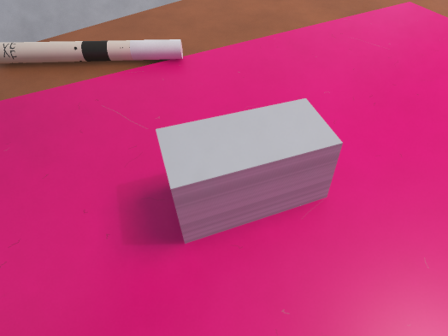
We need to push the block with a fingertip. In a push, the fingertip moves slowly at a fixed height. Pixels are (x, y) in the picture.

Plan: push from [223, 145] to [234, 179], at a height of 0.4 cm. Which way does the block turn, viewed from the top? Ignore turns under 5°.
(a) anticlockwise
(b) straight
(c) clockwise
a
